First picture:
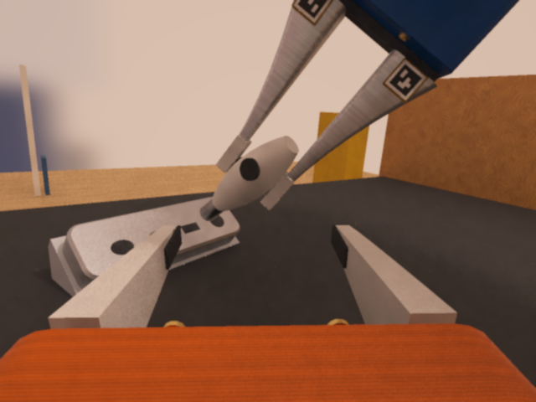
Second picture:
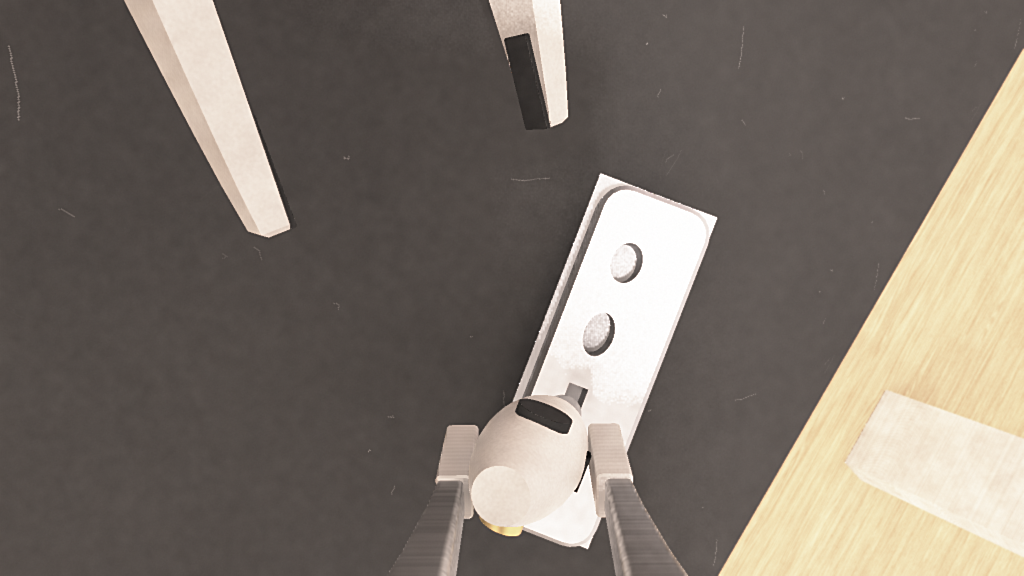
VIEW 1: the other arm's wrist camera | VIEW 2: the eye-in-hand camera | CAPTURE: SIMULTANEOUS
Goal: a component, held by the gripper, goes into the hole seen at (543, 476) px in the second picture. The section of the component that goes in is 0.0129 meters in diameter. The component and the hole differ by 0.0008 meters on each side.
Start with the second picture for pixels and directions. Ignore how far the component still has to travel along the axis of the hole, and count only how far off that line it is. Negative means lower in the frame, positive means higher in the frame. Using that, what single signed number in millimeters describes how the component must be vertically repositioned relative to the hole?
-28.1 mm
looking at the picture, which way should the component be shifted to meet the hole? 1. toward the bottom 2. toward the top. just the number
1
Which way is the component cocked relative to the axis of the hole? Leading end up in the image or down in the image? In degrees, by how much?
1° up
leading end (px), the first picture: [206, 214]
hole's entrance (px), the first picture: [216, 220]
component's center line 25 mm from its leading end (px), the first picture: [226, 197]
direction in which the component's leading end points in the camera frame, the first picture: [-0.68, 0.49, 0.55]
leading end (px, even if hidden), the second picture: [562, 413]
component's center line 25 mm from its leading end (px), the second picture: [550, 429]
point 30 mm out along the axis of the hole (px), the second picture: [545, 501]
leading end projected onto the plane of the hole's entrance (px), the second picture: [559, 400]
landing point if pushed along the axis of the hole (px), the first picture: [193, 232]
